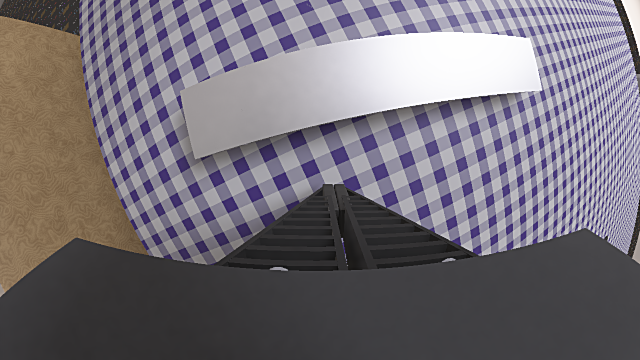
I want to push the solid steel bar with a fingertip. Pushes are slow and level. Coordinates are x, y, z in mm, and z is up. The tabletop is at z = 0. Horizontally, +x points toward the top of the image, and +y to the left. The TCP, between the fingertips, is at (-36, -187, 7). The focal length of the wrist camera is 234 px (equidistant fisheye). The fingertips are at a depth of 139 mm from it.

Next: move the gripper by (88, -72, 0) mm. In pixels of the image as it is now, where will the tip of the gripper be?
(443, 60)

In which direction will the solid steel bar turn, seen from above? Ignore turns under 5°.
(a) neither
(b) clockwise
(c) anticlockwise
c
